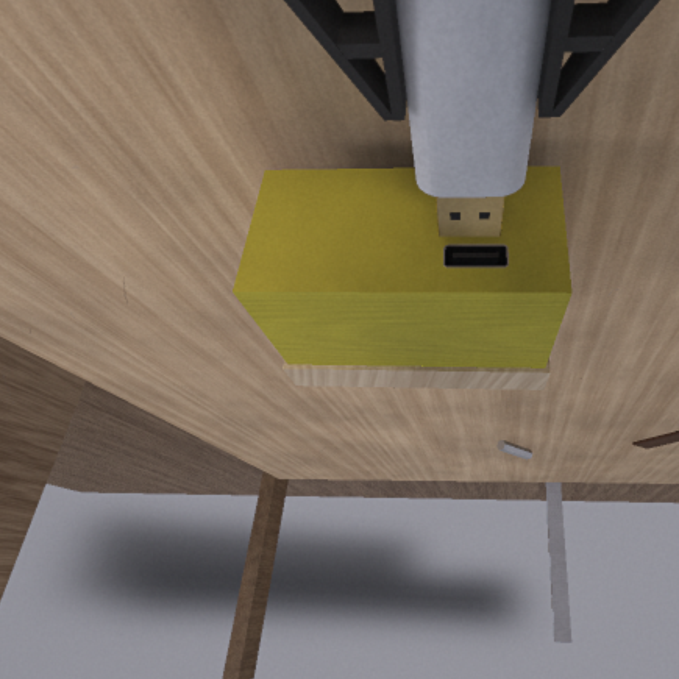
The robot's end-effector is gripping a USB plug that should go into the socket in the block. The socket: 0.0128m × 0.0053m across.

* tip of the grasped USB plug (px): (469, 228)
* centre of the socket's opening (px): (475, 256)
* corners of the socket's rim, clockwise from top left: (445, 246), (506, 245), (507, 266), (444, 266)
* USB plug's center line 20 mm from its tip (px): (470, 139)
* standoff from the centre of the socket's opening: 7.4 mm
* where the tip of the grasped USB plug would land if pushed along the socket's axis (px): (469, 253)
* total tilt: 0°
